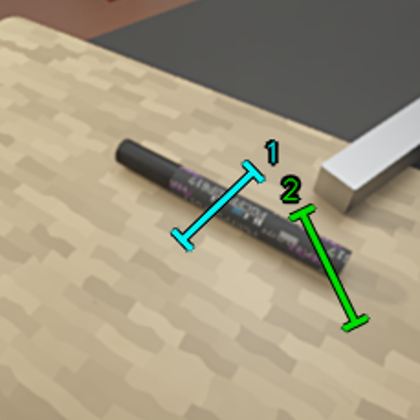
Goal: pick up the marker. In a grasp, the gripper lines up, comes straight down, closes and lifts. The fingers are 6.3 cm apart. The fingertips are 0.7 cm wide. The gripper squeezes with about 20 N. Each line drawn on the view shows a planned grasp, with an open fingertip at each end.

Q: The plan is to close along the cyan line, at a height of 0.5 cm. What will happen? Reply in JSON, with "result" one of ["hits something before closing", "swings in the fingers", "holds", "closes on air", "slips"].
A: {"result": "holds"}
